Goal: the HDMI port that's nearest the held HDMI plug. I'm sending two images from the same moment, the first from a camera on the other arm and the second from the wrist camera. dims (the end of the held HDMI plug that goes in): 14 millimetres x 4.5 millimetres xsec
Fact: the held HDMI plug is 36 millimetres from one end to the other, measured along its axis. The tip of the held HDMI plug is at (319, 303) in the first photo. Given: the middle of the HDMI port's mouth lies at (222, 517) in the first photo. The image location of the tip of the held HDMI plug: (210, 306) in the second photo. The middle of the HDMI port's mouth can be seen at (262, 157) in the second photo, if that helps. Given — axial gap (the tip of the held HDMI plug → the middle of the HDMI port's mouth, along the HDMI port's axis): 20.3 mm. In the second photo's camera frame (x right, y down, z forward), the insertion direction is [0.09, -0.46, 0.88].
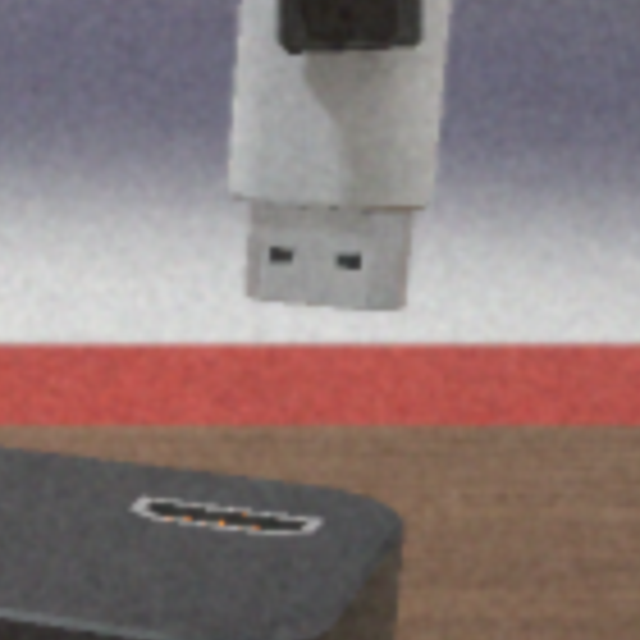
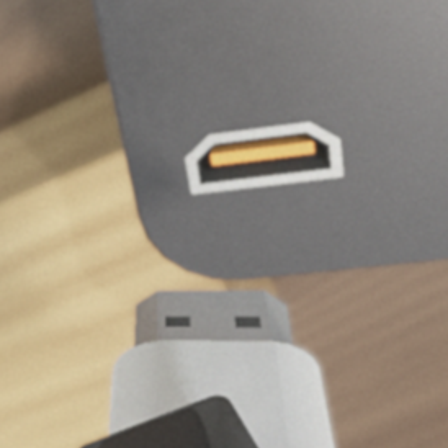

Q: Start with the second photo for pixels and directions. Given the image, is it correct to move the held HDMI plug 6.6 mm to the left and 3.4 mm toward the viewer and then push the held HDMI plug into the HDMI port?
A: Not yet. That move goes the wrong way. Tilt the held HDMI plug's rear end 4° toward the viewer, pivoting on its tip. Turn it 8° anticlockwise, as seen from its rear end. Shift the held HDMI plug 6.6 mm to the right and 3.4 mm toward the viewer. Then push it straight in.
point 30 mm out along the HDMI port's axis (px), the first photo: (243, 195)
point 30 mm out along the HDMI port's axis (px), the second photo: (290, 348)
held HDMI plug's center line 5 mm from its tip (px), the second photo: (212, 346)
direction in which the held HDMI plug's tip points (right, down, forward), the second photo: [0.07, -0.52, 0.85]
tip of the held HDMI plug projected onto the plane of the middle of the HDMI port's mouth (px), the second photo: (205, 187)
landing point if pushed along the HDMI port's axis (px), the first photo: (303, 519)
